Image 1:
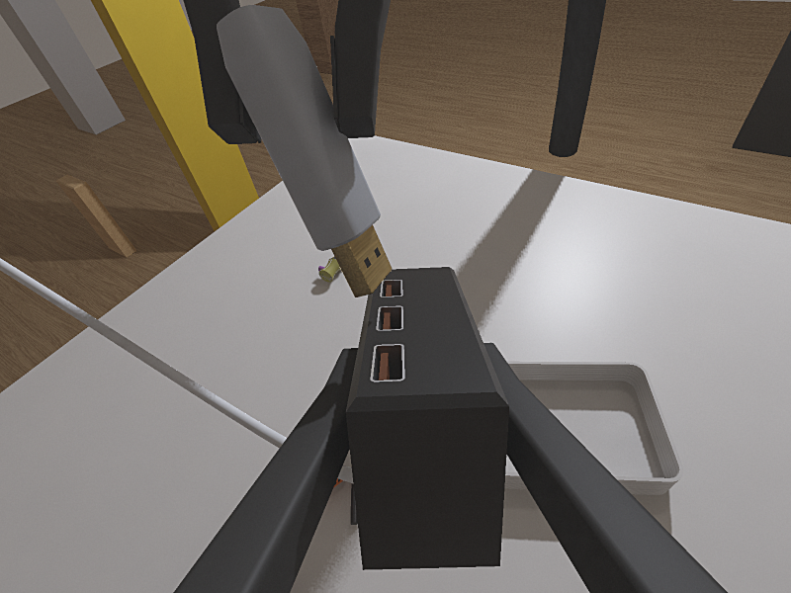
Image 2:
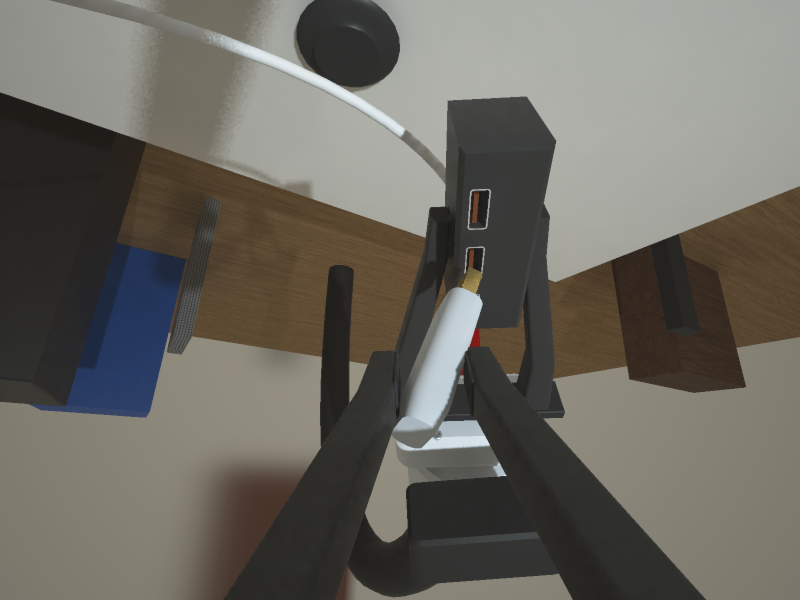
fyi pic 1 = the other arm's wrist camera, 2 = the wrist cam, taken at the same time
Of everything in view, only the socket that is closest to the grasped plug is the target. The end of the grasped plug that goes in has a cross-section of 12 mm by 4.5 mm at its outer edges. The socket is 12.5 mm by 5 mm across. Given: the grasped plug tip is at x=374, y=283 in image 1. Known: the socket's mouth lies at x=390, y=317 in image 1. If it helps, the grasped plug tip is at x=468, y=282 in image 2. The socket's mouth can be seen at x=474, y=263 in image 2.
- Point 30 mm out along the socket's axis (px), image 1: x=382, y=180
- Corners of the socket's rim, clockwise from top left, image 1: x=380, y=307, x=401, y=306, x=401, y=329, x=377, y=330
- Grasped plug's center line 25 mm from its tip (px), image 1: x=323, y=173
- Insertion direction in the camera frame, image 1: [0.05, 0.93, 0.36]
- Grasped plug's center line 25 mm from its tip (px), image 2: x=446, y=341
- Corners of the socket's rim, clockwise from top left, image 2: x=467, y=248, x=483, y=247, x=480, y=278, x=465, y=279
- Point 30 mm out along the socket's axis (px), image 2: x=488, y=332
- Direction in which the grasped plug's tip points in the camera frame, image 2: [0.34, -0.66, 0.67]
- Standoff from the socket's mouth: 8.5 mm
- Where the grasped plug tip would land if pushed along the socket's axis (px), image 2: x=464, y=264
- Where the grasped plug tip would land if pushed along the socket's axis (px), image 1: x=377, y=318
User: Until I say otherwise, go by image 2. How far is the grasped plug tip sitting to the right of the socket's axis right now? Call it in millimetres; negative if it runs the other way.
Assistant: -3.0
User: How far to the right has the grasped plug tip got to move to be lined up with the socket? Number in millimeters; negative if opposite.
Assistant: 3.0
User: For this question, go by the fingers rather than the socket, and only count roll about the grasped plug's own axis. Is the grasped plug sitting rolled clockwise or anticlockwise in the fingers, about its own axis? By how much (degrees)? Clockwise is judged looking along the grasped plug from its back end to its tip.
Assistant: 23° clockwise
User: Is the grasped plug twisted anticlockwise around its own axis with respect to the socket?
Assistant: No
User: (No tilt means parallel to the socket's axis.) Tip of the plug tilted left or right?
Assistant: Right
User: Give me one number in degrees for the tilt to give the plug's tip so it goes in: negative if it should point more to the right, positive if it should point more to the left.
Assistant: +20°
